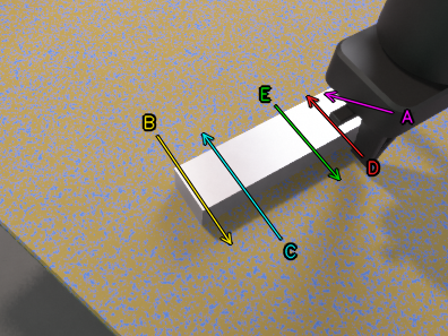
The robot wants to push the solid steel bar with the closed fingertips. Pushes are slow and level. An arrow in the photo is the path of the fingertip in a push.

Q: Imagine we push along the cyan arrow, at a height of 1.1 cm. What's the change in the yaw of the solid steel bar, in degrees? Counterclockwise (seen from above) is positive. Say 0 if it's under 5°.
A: -41
